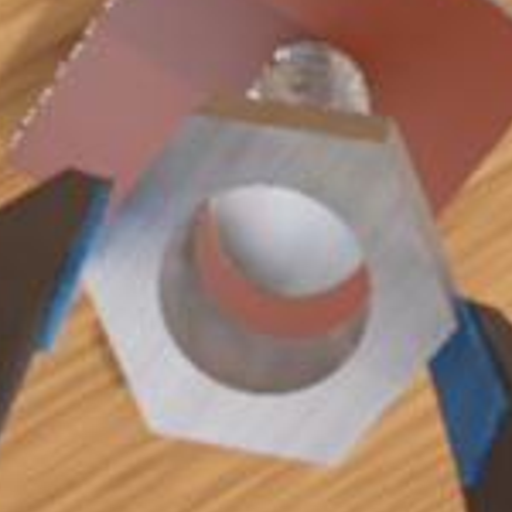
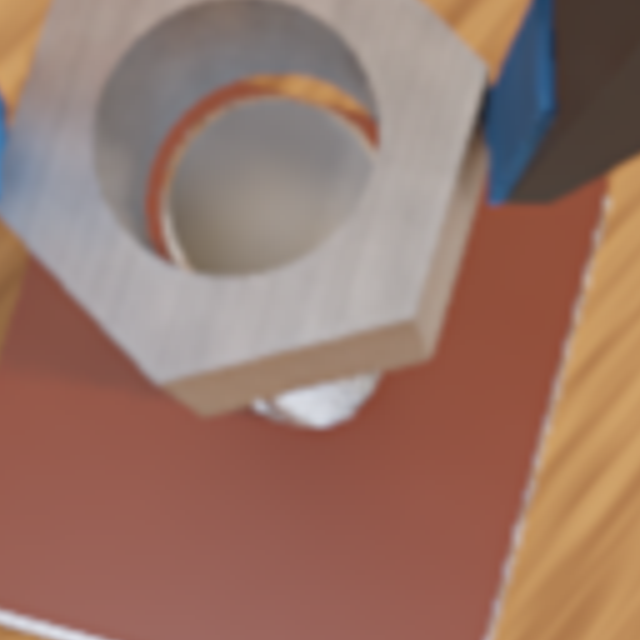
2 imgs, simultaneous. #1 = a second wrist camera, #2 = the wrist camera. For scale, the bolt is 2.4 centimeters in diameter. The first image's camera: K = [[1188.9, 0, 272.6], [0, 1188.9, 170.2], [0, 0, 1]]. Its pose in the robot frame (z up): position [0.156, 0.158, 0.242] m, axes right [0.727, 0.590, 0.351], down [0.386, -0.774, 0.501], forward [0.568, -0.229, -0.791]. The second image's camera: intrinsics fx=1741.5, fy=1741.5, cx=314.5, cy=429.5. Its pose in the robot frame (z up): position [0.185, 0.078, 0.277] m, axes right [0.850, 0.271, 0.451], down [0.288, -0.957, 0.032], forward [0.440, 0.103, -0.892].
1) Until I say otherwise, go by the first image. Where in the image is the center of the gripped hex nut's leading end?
(286, 248)

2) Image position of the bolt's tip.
(292, 220)

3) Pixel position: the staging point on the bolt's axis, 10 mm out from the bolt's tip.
(289, 242)

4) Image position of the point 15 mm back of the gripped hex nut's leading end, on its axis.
(270, 280)

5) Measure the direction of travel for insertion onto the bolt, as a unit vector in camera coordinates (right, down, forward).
[0.06, -0.24, 0.97]

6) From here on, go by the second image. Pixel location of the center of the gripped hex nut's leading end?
(271, 198)

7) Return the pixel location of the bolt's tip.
(274, 203)

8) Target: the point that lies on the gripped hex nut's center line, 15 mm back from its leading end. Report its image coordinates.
(244, 153)

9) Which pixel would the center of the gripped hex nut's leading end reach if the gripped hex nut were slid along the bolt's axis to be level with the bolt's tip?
(276, 218)

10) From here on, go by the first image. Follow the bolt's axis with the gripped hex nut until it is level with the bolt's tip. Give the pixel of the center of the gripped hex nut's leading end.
(289, 230)

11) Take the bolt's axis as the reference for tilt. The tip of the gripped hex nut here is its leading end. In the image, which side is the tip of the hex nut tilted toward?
Right

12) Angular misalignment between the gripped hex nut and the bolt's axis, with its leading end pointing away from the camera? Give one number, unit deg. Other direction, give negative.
2

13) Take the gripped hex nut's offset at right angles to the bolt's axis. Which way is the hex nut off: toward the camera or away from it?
Away from the camera, 1.5 mm.
